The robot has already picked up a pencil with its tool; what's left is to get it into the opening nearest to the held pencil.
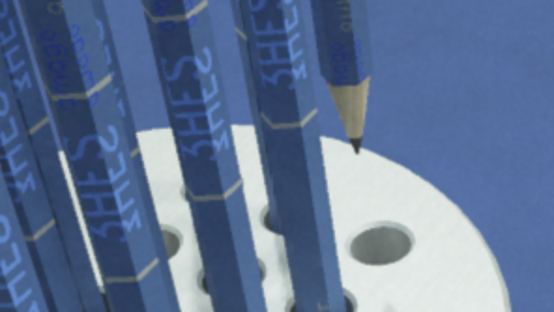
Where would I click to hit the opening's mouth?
(379, 242)

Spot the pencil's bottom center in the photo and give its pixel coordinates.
(357, 153)

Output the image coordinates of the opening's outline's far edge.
(377, 223)

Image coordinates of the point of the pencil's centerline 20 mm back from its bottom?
(344, 51)

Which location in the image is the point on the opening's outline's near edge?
(382, 262)

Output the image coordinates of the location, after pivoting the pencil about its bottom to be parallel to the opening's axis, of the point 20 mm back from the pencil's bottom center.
(344, 51)

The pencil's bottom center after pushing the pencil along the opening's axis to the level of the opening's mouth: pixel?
(370, 253)

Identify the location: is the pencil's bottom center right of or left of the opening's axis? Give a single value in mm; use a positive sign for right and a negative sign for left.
-2.0

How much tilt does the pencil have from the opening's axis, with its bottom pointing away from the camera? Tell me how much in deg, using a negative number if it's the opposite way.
0

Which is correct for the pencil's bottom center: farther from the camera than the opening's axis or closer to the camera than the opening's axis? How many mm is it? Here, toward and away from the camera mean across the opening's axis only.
closer, 2.6 mm

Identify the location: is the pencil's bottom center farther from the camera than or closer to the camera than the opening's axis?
closer
